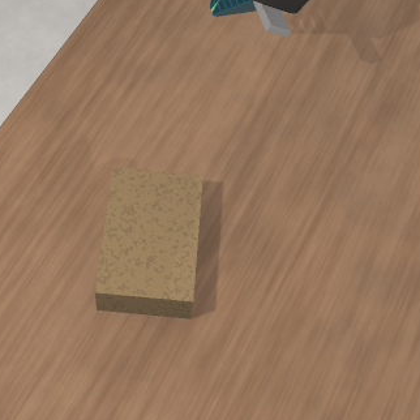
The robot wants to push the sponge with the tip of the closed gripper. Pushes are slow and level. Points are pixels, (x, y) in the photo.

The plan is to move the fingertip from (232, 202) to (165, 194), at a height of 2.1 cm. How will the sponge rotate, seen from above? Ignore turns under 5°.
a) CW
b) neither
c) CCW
c
